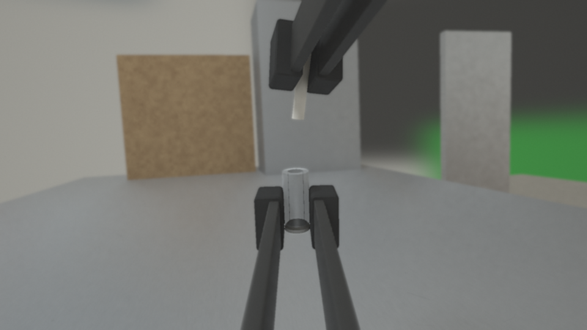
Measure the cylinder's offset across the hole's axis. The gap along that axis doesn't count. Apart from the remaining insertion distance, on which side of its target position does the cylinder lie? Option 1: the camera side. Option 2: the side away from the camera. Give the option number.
2
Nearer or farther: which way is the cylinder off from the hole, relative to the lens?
Farther
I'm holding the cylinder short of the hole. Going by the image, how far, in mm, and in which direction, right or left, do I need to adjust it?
1.6 mm, left
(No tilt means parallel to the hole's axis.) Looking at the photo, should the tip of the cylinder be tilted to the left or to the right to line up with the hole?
To the right.
